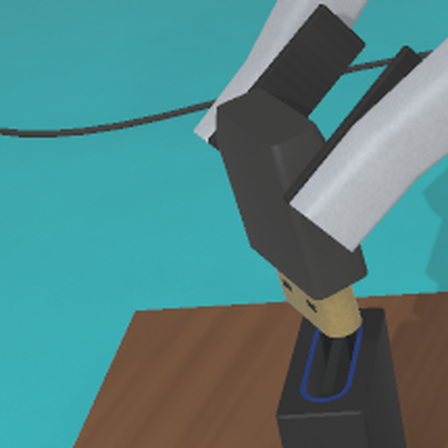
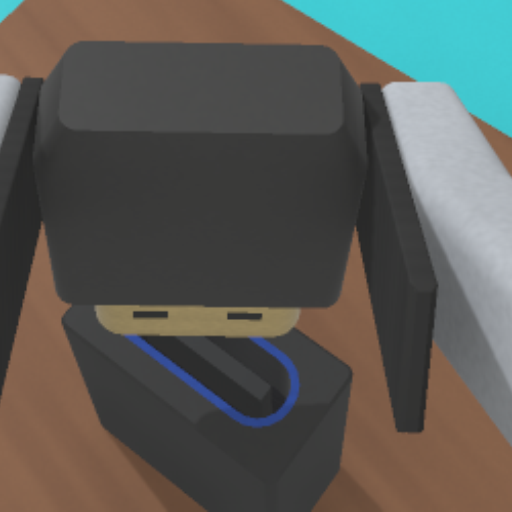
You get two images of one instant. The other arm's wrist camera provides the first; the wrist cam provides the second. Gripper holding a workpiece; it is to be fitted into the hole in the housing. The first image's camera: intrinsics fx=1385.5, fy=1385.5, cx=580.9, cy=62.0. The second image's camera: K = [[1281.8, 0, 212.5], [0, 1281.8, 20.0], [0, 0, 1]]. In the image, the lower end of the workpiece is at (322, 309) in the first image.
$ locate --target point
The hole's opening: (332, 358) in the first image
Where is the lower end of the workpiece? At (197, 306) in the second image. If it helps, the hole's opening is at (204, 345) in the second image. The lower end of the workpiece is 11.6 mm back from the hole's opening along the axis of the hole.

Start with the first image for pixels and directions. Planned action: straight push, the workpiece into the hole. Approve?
Not yet. Swing the workpiece's top 5 deg to the right, pivoting on its leading end. Roll it 37 deg clockwise, as seen from its top. Then push it straight in.
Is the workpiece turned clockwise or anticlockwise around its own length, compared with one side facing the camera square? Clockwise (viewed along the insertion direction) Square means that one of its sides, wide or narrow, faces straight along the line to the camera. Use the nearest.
anticlockwise
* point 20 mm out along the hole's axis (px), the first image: (316, 271)
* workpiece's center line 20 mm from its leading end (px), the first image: (295, 219)
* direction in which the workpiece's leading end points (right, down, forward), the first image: [0.16, 0.88, 0.44]
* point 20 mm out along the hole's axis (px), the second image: (194, 277)
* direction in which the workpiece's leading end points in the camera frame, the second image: [-0.02, 0.62, 0.79]
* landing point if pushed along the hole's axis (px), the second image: (203, 343)
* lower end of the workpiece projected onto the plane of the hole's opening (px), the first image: (332, 359)
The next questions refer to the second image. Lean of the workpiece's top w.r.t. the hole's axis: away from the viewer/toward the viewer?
away
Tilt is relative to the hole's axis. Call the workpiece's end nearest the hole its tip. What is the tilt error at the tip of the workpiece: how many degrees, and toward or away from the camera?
4° toward the camera
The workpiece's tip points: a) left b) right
a
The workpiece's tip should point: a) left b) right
b
